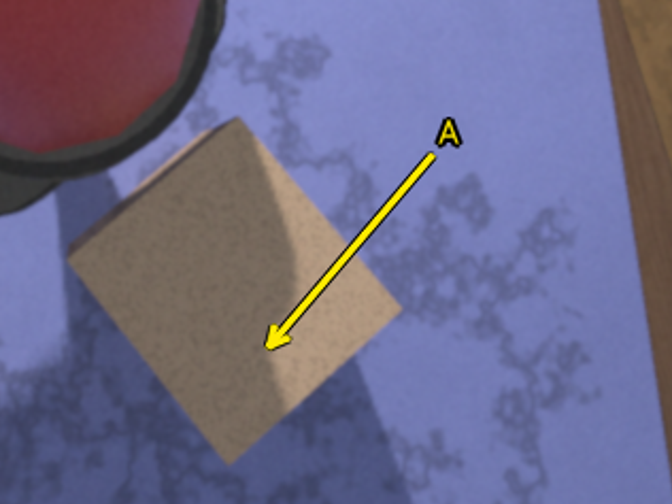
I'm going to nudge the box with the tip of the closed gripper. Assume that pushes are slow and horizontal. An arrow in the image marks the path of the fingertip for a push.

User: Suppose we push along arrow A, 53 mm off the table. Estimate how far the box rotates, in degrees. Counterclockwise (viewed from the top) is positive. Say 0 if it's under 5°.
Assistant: -39
